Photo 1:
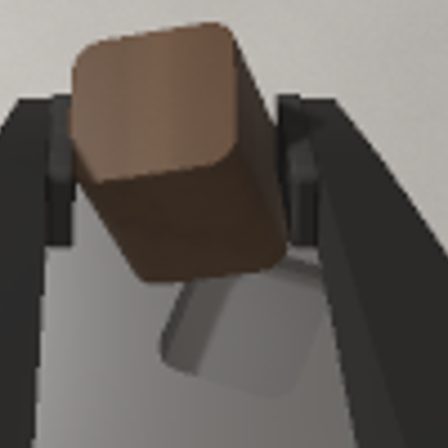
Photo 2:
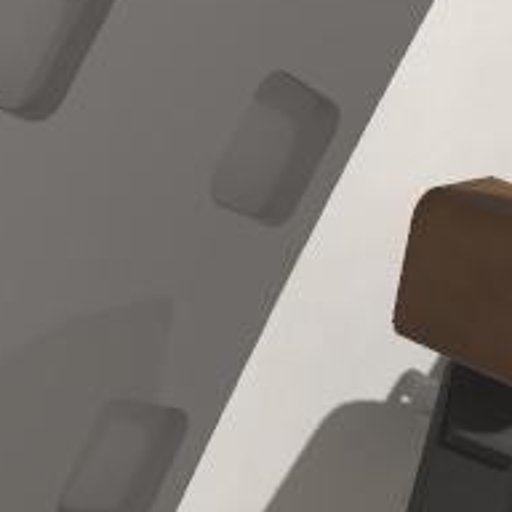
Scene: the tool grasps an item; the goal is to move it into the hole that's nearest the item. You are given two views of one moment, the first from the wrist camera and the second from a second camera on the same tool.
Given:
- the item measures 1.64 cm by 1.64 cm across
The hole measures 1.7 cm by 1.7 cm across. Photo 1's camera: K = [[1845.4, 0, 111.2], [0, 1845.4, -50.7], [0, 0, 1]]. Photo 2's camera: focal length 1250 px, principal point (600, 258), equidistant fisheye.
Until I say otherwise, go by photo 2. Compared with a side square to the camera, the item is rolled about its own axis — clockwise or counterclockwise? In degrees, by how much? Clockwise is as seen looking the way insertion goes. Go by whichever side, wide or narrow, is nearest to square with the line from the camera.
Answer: counterclockwise, 20.8°

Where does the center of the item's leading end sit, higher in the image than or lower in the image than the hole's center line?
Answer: lower

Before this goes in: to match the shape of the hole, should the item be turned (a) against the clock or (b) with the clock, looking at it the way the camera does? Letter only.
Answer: b

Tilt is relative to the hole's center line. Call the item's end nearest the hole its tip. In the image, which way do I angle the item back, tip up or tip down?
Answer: Tip up

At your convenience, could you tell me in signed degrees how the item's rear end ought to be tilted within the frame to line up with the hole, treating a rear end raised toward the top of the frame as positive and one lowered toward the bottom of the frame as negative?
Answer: -4.7°
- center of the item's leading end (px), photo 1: (209, 208)
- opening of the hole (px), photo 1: (245, 316)
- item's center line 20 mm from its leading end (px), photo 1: (152, 101)
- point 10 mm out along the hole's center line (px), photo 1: (228, 277)
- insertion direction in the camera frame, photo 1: [0.24, 0.58, 0.78]
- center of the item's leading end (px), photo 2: (446, 254)
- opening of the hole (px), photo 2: (277, 151)
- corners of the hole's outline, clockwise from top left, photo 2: (270, 62), (347, 110), (283, 233), (200, 197)
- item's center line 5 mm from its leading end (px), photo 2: (485, 270)
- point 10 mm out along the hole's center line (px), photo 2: (337, 183)
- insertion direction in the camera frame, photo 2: [-0.82, -0.40, 0.40]
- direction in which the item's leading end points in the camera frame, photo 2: [-0.86, -0.33, 0.39]
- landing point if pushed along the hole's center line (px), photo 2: (270, 161)
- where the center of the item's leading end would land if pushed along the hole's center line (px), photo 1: (255, 321)
